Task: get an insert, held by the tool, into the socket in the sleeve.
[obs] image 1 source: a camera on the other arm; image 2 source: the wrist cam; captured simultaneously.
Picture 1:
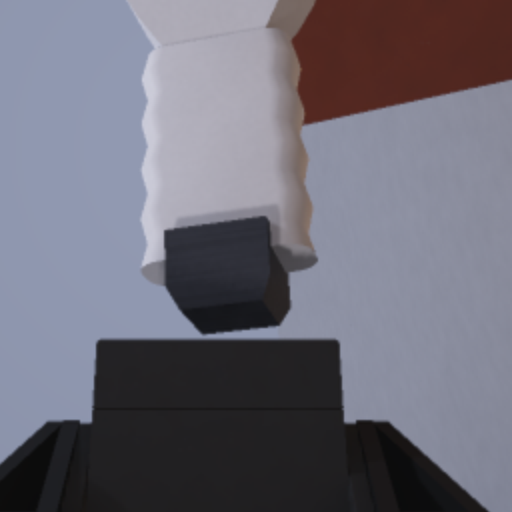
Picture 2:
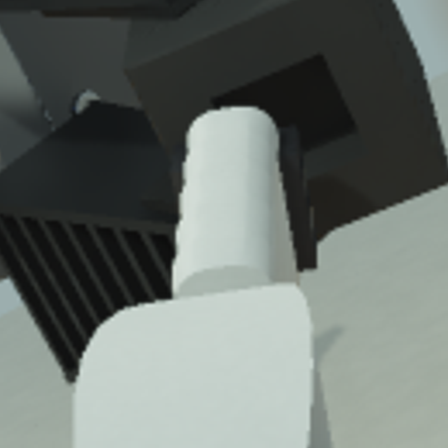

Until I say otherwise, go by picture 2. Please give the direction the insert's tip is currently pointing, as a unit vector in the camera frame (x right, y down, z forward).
[0.02, -0.32, 0.95]
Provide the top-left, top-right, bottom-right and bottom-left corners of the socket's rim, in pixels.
[210, 99], [321, 52], [369, 154], [260, 198]
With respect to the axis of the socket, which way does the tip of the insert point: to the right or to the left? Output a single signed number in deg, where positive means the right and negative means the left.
0.9
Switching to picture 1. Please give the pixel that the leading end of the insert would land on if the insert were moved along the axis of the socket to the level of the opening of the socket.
[231, 357]
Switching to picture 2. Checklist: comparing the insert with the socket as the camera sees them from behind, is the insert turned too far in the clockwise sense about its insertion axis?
Yes
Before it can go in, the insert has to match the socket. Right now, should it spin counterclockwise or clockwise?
counterclockwise
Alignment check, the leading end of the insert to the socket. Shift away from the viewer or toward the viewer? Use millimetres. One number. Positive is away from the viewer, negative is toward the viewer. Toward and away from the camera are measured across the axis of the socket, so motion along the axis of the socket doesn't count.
-3
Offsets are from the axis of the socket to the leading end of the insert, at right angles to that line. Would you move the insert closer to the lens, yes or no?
Yes
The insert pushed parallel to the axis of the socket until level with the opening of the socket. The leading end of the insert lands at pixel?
[246, 159]
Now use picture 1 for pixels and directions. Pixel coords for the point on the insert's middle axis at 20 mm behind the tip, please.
[224, 163]
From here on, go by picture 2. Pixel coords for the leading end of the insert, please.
[246, 179]
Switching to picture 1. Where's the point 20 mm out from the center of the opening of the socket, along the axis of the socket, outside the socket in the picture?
[218, 215]
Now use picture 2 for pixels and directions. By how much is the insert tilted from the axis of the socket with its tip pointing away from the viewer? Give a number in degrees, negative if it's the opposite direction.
1.7
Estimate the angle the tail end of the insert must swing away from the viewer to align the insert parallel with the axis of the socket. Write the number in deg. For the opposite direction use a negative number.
1.7
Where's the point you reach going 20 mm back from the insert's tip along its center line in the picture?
[243, 275]
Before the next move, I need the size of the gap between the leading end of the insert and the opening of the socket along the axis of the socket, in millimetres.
5
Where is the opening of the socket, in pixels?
[290, 127]
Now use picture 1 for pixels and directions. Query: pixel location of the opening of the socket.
[218, 371]
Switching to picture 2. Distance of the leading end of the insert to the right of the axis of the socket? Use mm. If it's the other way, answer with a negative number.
-5
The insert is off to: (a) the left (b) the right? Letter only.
a
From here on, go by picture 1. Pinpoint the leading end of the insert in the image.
[230, 318]
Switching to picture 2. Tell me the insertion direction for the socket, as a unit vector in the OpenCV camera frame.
[0.00, -0.34, 0.94]
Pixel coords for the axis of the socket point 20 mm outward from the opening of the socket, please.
[296, 219]
